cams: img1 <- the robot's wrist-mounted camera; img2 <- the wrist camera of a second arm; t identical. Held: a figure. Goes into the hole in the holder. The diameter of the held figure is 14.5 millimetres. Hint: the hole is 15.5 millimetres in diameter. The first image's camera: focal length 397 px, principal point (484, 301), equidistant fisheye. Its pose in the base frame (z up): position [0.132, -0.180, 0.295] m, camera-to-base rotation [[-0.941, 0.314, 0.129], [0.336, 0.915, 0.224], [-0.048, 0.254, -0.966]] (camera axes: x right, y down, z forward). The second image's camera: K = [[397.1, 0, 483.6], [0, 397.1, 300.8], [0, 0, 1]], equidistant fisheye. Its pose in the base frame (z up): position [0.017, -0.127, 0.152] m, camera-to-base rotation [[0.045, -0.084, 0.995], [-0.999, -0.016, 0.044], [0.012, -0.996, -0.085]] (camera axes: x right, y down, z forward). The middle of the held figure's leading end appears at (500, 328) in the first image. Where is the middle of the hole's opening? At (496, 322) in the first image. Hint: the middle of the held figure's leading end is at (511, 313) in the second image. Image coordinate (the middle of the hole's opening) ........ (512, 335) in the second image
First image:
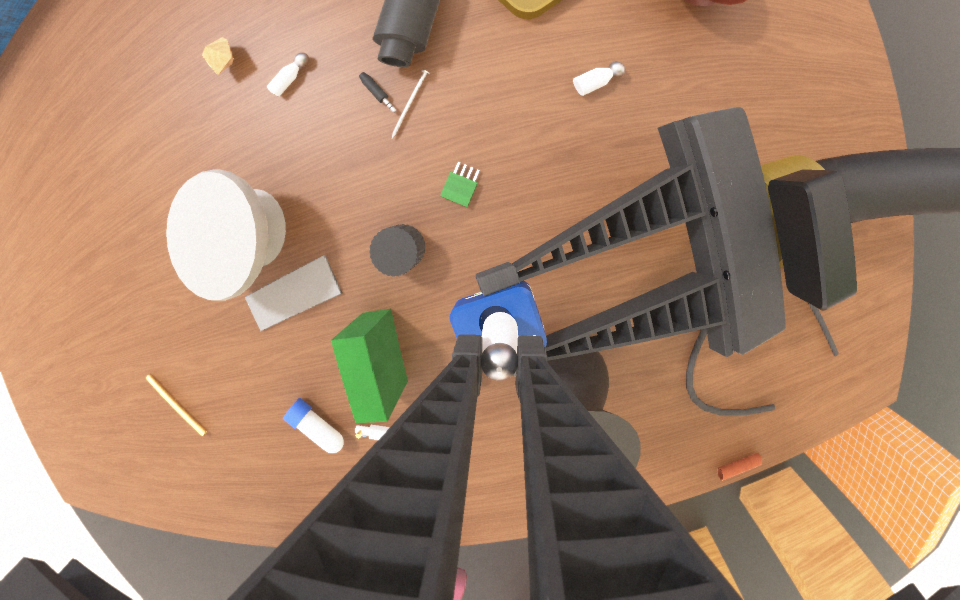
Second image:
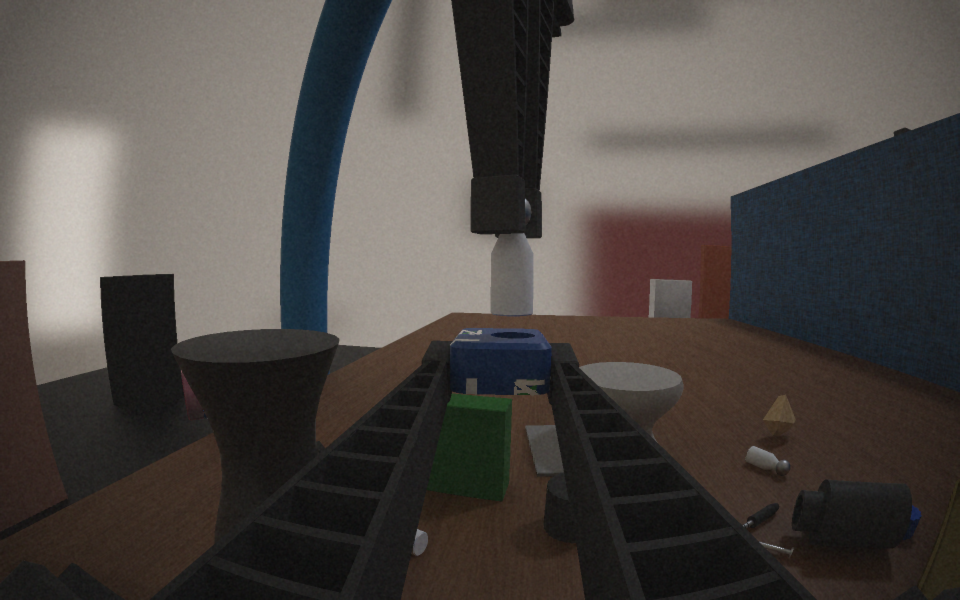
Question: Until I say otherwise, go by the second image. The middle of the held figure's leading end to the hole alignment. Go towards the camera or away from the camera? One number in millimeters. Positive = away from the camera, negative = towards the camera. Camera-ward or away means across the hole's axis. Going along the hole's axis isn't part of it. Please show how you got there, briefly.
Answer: The second image: leading end at (511, 313), hole at (512, 335)
The first image: leading end at (500, 328), hole at (496, 322)
Let g be the gap along the axis, d the offset away from the second image's camera, and s the offset to the right in the second image
s ≈ -0.5 mm
In the second image it looks 7.2 mm out along the axis: 0.99 g + 0.14 d = 7.2
In the first image it looks 2.0 mm across the axis (right is positive): -0.91 d - 0.42 s = 2.0
Solving: g = 7.6 mm, d = -2.0 mm
Answer: 2.0
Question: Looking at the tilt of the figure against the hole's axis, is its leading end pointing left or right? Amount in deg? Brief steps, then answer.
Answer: Leading end at (511, 313)
20 mm back along its center line: (512, 255)
If it were straight, that would be at (512, 255)
The difference has a component of 0.5 px left
At about 2.96 px/mm, that's 0.5 / 2.96 = 0.2 mm
Its back end leans asin(0.2 / 20) = 1° that way, so its leading end points right
Answer: 1 degree right
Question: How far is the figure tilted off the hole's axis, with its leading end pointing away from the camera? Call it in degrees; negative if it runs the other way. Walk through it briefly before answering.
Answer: If it were straight, the figure would be seen about 85° from end-on
It's seen about 83° from end-on
Its back end leans 85 - 83 = 2° towards the camera, so its leading end points away from the camera
Answer: 2
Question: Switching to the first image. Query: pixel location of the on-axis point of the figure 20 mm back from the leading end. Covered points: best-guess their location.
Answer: (499, 345)
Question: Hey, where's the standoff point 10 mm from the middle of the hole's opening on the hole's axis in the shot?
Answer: (495, 330)
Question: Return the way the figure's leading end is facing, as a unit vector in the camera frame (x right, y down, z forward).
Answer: [0.05, -0.26, 0.96]
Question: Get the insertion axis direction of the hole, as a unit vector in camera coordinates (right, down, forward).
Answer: [0.07, -0.26, 0.96]
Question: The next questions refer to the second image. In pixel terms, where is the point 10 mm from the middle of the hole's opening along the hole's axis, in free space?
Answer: (513, 306)
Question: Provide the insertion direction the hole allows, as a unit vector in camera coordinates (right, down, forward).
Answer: [-0.01, 1.00, 0.06]
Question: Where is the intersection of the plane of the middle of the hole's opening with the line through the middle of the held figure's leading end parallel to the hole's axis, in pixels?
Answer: (511, 335)
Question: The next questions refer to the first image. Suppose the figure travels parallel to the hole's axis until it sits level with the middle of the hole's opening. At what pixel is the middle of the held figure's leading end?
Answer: (500, 322)
